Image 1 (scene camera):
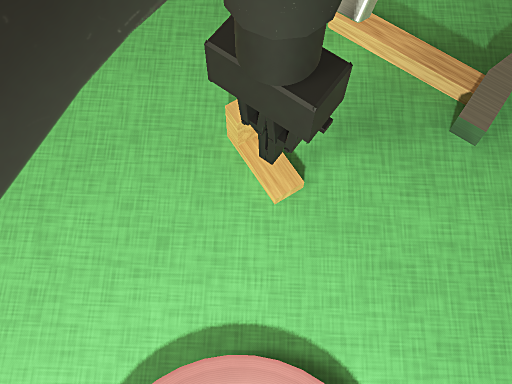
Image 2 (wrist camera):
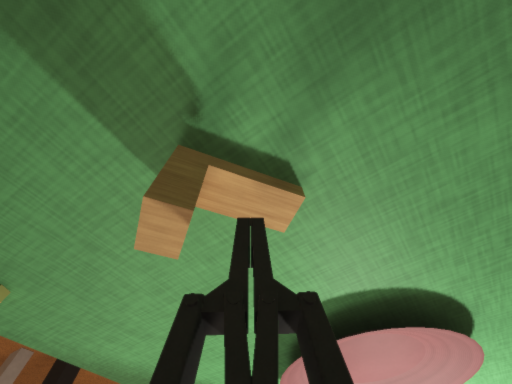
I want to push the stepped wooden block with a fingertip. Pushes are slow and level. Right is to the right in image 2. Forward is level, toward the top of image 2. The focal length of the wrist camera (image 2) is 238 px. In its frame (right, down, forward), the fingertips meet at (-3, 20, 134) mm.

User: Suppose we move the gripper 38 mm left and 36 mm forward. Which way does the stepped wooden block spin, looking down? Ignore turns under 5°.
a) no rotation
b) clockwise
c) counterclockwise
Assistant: c

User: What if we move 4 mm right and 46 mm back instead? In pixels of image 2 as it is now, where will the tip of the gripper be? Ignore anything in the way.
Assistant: (257, 280)

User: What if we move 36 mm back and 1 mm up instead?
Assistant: (251, 272)

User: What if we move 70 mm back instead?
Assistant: (251, 302)

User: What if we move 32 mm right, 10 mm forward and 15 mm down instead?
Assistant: (303, 197)

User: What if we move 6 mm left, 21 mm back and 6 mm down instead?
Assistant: (241, 248)

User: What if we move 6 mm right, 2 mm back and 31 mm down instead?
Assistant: (259, 200)
